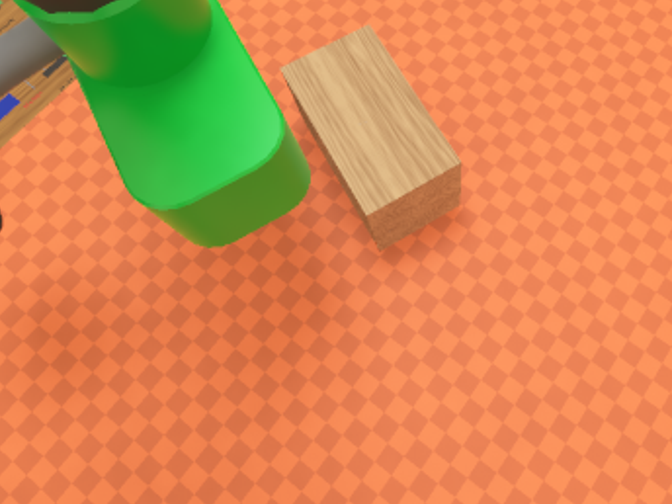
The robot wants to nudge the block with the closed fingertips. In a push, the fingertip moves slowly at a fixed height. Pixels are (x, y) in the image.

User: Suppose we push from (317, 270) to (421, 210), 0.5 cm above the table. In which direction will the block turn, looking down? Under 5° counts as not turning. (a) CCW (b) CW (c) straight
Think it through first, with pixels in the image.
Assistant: In the image, it goes mostly right.
The center of mass is at (374, 140). Projected to the push's height, it's at (379, 159).
The push's line passes below the center of mass.
Pushing right, below the center of mass, turns it counterclockwise.
Answer: a
